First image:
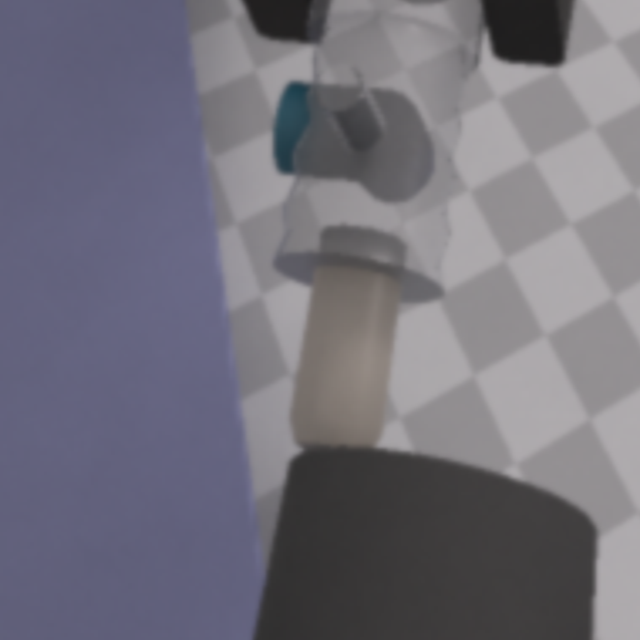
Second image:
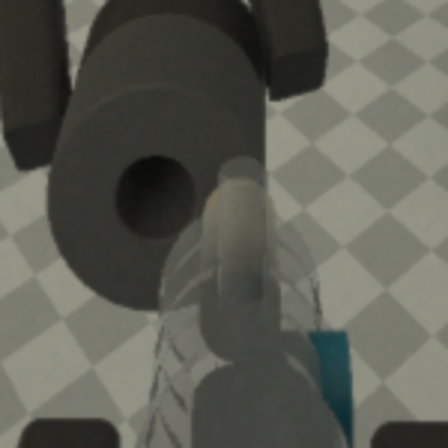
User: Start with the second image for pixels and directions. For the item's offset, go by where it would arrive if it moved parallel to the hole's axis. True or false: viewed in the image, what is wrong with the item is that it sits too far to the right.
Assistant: True
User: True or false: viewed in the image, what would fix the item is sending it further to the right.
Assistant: False
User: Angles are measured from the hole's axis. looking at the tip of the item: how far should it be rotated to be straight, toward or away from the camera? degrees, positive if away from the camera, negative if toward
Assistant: -5°
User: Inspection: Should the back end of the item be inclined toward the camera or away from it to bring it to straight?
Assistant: The back end should be inclined 5° away from the camera.
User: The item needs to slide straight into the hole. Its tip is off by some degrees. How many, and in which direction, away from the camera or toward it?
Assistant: 5 degrees, away from the camera.
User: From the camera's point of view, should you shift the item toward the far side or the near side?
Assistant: The far side
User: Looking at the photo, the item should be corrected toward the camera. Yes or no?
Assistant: No
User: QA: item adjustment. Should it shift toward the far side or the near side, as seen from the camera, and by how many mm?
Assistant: Far side, 0.7 mm
